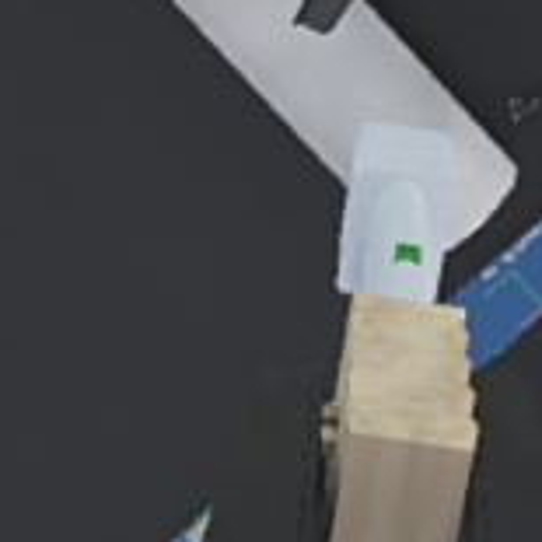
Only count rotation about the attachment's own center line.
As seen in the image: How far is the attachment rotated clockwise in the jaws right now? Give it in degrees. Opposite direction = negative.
9
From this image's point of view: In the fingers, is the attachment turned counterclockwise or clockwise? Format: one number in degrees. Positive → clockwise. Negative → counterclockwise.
9
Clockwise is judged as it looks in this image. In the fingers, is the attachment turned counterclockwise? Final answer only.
No
